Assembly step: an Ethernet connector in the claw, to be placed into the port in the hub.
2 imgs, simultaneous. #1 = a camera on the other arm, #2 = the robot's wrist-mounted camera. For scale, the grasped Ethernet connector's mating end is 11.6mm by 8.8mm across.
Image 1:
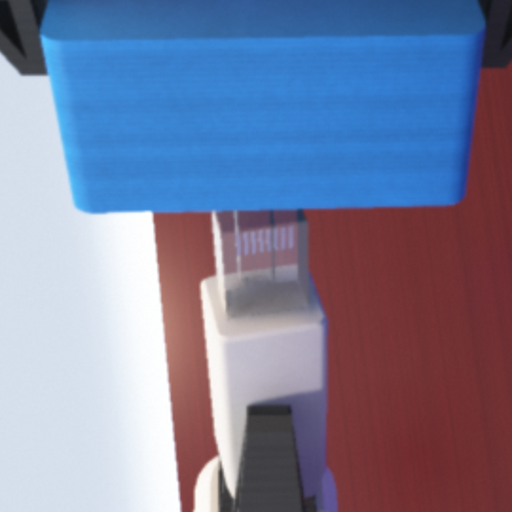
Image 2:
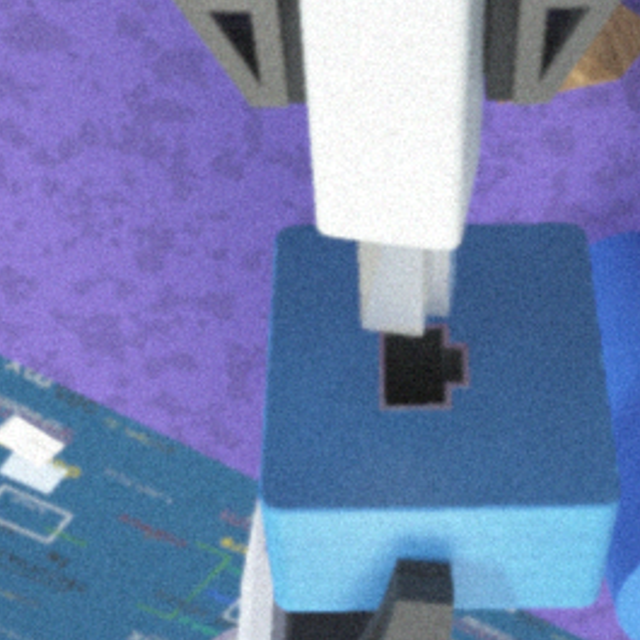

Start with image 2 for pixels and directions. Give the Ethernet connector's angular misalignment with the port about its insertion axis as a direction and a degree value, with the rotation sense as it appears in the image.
clockwise 11 deg
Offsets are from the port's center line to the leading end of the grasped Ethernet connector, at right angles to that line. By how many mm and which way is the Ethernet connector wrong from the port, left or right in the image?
1.4 mm left
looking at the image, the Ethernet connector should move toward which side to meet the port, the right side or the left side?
the right side
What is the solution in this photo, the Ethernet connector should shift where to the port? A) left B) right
B
